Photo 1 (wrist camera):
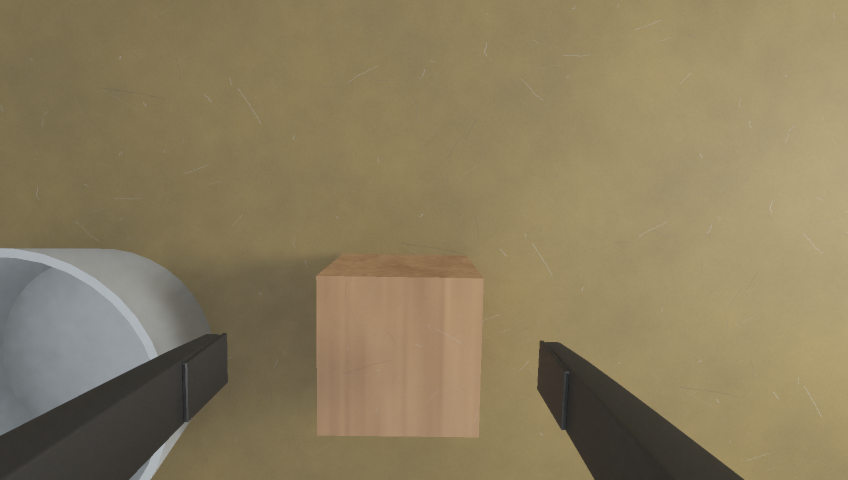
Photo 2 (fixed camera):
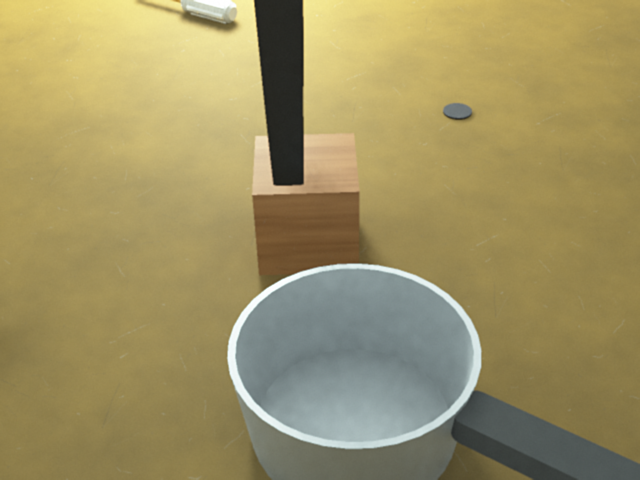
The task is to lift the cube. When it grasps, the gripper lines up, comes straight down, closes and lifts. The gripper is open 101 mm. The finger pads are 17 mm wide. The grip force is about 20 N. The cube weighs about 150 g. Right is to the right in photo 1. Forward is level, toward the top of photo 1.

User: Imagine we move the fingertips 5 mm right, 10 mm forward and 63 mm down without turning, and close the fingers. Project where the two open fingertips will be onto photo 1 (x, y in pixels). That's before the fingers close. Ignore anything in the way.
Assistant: [292, 288] and [513, 293]

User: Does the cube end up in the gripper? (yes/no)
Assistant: yes
